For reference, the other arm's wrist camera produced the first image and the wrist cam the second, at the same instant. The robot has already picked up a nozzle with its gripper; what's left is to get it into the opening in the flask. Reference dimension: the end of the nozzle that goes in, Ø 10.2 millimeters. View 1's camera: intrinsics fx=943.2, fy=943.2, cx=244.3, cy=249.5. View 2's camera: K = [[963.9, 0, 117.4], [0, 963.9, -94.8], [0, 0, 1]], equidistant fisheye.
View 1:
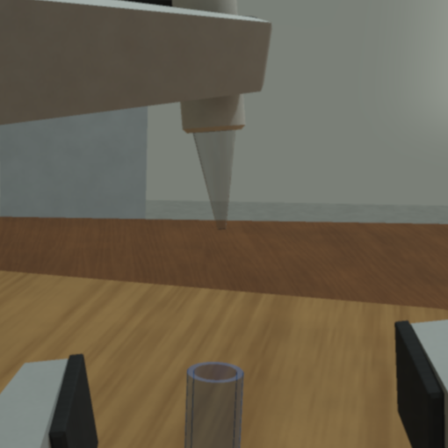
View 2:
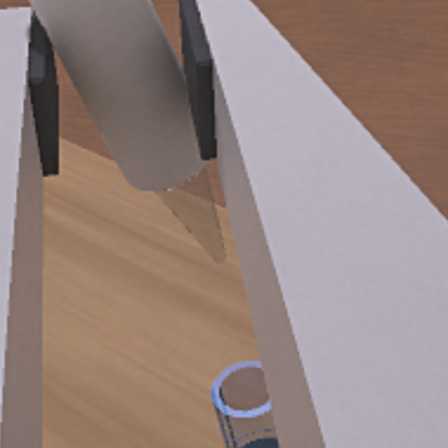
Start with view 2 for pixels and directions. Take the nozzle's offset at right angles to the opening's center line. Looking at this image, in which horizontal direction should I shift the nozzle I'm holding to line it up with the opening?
To the left.

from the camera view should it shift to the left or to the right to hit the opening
to the left

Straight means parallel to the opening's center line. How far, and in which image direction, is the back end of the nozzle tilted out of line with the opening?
10° to the left

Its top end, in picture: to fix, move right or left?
right
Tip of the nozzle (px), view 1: (221, 229)
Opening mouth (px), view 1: (215, 371)
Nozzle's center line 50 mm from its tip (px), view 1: (205, 14)
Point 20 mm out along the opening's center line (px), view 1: (218, 294)
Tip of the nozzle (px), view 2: (220, 258)
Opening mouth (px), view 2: (247, 388)
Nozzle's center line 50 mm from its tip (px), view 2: (100, 21)
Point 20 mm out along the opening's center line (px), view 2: (231, 321)
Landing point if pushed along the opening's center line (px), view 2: (251, 389)
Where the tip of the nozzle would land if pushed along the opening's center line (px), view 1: (215, 373)
